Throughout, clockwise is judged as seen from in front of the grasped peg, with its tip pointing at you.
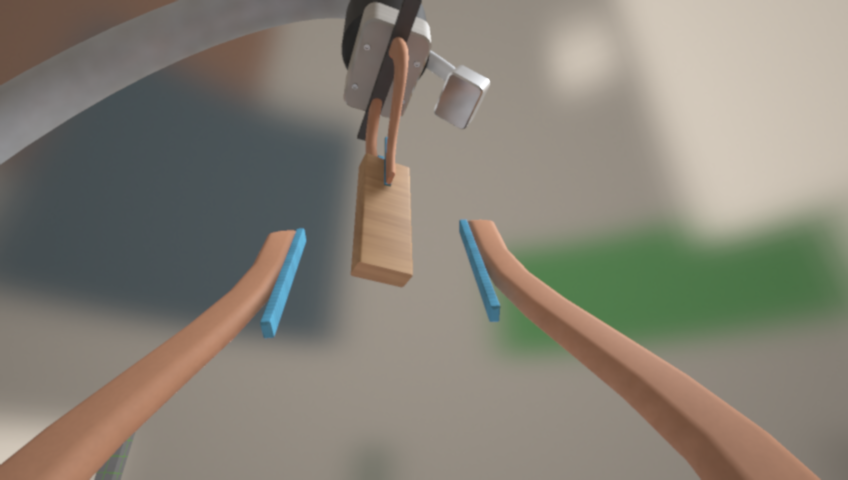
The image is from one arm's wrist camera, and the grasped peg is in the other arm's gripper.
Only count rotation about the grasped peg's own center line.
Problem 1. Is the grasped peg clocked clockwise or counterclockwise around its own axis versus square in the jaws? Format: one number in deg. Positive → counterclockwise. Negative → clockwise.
-5
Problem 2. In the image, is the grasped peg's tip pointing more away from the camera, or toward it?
Toward
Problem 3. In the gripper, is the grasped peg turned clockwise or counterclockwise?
Clockwise
